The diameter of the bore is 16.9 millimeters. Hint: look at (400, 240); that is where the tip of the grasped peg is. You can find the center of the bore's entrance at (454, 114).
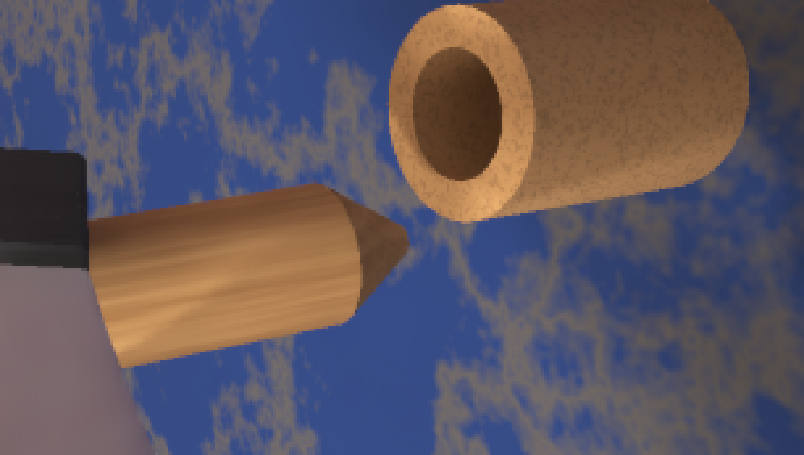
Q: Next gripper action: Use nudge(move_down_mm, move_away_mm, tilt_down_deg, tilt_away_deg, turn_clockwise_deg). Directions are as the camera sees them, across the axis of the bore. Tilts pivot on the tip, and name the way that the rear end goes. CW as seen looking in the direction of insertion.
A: nudge(-14.1, 4.6, -1, -6, 0)
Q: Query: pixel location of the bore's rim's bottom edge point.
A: (464, 181)
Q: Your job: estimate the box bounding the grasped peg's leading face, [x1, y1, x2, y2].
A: [392, 224, 409, 255]
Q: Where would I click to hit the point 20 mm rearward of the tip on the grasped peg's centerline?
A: (245, 268)
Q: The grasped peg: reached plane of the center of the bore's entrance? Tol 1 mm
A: No
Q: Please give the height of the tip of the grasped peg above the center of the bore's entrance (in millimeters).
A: 14.2
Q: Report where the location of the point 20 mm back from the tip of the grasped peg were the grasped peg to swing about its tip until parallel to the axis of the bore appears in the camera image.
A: (252, 265)
